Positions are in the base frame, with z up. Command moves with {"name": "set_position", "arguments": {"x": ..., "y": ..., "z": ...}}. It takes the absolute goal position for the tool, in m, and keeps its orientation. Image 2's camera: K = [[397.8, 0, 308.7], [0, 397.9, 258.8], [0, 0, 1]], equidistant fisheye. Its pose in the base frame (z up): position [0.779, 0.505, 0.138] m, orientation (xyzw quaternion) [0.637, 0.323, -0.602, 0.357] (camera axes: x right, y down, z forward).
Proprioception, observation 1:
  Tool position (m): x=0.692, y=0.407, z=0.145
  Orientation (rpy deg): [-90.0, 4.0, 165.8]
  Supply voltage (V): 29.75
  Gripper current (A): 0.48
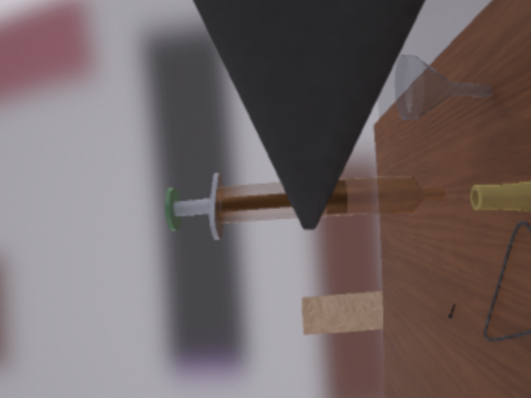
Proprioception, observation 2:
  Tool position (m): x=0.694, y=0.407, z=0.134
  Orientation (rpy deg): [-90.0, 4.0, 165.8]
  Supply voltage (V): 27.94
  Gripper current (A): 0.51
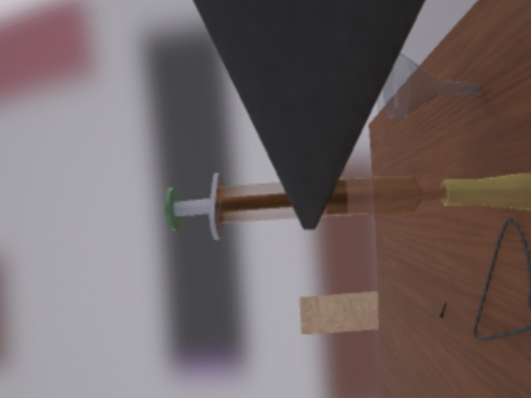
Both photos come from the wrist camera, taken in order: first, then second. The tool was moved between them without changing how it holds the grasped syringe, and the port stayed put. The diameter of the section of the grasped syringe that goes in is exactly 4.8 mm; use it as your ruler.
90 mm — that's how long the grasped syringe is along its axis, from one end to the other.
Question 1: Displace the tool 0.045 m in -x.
{"name": "set_position", "arguments": {"x": 0.649, "y": 0.407, "z": 0.134}}
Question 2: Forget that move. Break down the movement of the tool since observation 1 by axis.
x=0.002, y=0.000, z=-0.011
